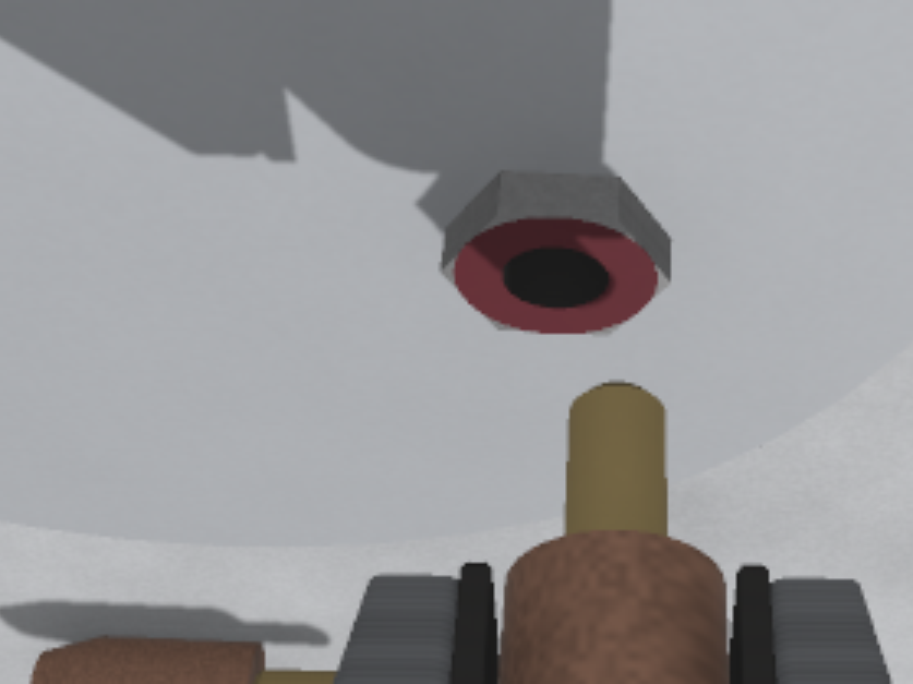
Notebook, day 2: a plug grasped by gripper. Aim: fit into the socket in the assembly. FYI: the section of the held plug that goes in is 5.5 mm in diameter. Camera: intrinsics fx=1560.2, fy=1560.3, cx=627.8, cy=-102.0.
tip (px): (617, 401)
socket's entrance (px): (555, 277)
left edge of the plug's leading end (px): (583, 400)
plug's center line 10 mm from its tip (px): (615, 569)
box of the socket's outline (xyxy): [502, 246, 609, 307]
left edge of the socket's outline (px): (501, 275)
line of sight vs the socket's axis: 56.3 deg
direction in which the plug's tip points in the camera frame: [0.00, -0.62, 0.78]
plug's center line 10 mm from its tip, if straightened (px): (612, 575)
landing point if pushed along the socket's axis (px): (619, 326)

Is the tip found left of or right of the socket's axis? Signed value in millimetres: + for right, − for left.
4

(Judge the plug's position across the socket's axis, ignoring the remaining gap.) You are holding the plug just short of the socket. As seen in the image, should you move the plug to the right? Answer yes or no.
No

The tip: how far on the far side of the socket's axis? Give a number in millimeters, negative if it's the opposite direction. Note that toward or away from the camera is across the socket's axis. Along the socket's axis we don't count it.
5

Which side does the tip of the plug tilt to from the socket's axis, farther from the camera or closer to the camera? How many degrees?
farther, 4.0 deg

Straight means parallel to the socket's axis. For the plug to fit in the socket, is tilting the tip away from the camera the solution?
No
